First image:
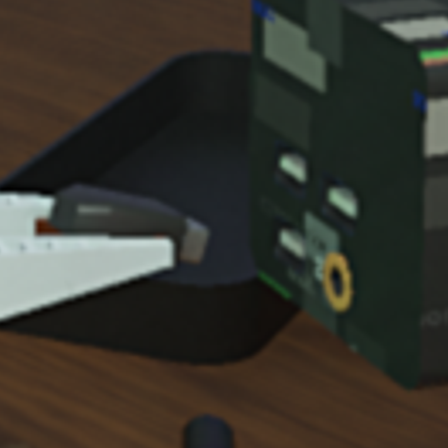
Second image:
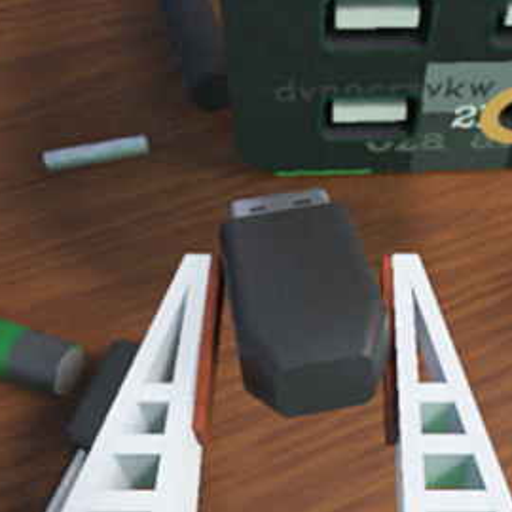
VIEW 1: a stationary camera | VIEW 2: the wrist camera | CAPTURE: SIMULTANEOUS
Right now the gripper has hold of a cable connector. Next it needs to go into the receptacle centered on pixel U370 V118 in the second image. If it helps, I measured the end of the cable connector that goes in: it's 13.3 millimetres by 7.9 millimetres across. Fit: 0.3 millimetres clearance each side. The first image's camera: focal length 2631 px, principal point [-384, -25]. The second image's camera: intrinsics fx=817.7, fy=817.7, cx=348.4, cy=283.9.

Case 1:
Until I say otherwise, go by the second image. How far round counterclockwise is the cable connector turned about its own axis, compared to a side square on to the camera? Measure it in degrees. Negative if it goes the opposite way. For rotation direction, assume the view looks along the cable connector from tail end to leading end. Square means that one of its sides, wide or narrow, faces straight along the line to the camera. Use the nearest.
-7
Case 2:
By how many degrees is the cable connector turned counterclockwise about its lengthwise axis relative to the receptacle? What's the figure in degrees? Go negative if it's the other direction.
2
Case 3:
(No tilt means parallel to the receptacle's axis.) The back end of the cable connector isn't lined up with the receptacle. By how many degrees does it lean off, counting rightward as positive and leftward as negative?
+9°
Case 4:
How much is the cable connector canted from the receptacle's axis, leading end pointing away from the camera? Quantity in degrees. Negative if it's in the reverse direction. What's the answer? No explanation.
19
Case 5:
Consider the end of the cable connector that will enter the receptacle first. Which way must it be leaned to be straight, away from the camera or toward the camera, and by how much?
Toward the camera, 19°
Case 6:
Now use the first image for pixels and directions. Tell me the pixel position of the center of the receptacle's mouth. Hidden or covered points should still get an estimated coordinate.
[289, 245]
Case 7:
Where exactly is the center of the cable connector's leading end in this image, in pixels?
[188, 238]
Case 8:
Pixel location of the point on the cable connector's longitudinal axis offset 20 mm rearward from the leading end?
[113, 223]
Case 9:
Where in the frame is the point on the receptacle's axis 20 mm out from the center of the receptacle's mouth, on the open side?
[202, 256]
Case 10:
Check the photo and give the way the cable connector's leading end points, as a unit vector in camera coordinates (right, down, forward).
[0.90, 0.20, 0.38]
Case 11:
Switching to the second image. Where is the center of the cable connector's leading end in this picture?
[279, 219]
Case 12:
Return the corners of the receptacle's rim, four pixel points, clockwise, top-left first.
[323, 98], [420, 96], [413, 137], [322, 140]
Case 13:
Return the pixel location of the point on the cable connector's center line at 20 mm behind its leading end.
[304, 310]
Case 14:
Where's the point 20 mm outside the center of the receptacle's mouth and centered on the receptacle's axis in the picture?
[382, 227]
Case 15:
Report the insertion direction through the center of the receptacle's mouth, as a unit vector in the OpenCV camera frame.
[-0.07, -0.84, 0.55]
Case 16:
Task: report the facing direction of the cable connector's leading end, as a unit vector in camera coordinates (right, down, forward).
[-0.21, -0.59, 0.78]
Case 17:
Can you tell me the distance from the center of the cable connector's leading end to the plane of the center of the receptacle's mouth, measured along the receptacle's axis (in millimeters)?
17.2
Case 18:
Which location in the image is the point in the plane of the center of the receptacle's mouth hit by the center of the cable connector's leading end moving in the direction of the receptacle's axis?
[276, 126]
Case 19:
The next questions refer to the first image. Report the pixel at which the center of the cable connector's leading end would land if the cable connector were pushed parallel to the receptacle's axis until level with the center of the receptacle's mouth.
[261, 229]
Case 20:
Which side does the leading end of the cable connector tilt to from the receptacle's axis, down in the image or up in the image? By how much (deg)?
15° down
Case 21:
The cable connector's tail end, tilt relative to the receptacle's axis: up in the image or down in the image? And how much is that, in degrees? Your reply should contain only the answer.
15° up
